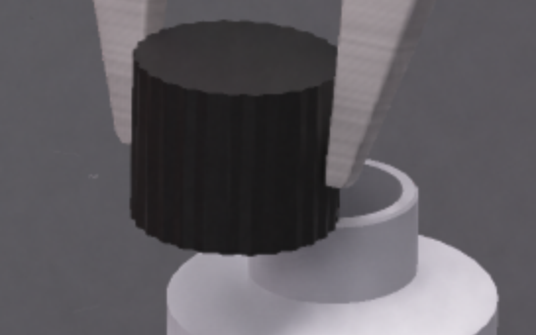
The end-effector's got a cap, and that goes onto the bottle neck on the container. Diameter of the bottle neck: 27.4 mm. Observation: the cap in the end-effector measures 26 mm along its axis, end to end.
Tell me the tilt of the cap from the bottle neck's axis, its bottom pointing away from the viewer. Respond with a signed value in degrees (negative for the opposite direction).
-1
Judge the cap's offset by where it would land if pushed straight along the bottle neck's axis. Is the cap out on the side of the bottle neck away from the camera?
No
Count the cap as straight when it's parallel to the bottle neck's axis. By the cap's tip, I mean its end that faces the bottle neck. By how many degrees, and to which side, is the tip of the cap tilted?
2° to the left
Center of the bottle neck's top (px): [332, 188]
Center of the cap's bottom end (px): [234, 214]
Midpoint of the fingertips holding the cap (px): [234, 164]
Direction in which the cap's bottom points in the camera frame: [-0.07, 0.89, 0.46]
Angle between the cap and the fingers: 13°
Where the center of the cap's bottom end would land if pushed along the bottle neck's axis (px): [234, 226]
